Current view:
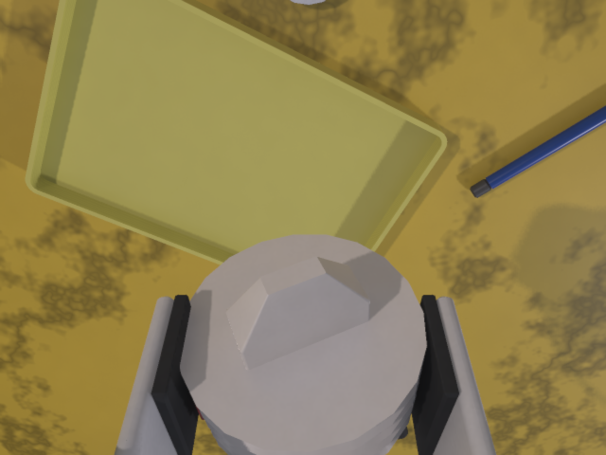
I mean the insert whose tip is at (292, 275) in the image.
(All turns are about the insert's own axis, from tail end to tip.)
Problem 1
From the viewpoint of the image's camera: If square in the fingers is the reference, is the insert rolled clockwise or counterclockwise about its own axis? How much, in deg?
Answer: counterclockwise, 22°
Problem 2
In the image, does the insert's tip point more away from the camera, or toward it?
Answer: toward
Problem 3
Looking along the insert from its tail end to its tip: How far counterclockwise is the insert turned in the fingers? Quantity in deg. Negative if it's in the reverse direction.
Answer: -22
